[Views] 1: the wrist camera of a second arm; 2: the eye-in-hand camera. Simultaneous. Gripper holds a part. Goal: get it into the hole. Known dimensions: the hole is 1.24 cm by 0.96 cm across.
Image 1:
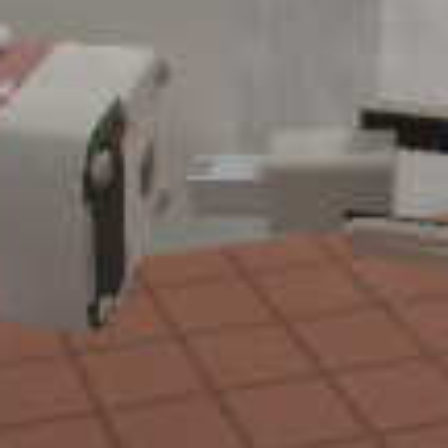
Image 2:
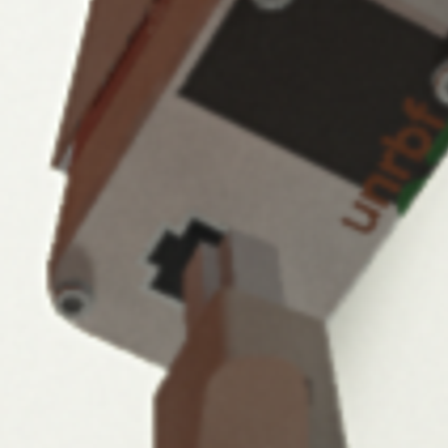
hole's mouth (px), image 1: (147,167)
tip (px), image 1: (192,183)
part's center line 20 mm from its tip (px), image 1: (295,182)
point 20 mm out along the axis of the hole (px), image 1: (246,174)
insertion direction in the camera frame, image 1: [-0.98, -0.10, 0.18]
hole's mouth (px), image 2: (194,263)
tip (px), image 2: (231,271)
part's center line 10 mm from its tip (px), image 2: (236,329)
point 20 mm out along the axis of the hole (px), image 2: (188,371)
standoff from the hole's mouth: 11 mm
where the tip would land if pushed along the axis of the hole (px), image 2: (232,218)
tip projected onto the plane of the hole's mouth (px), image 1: (138,179)
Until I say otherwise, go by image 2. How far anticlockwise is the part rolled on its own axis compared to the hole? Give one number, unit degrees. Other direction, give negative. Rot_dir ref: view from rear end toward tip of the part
3
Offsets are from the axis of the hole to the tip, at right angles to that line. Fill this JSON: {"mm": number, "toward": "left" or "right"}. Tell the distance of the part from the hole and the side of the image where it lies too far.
{"mm": 5, "toward": "right"}
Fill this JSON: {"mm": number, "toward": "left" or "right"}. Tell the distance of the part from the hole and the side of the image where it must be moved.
{"mm": 5, "toward": "left"}
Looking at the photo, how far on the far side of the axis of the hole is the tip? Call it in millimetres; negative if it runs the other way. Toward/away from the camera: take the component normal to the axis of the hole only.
-7
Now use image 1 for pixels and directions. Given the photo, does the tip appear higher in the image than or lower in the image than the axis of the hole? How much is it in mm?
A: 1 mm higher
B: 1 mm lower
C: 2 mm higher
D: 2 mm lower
D
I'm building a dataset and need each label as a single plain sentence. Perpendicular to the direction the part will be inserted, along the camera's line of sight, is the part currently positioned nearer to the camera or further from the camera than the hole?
It is positioned nearer to the camera.
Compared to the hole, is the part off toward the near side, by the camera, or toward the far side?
Toward the near side, 8 mm.
